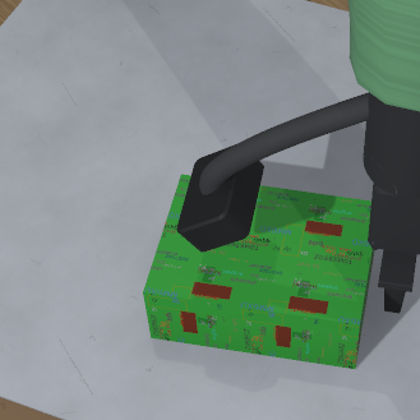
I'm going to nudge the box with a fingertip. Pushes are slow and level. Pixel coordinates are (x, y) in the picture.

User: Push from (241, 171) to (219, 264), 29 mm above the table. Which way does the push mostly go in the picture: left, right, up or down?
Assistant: down

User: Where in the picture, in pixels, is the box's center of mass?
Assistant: (266, 269)

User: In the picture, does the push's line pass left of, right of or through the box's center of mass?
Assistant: Left of it

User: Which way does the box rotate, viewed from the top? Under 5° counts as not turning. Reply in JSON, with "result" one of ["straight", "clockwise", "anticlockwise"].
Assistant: {"result": "anticlockwise"}
